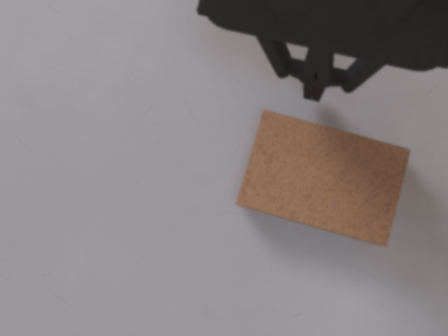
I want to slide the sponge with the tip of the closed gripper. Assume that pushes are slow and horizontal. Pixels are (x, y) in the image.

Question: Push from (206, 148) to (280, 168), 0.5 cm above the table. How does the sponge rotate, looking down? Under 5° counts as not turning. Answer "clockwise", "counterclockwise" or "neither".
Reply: neither
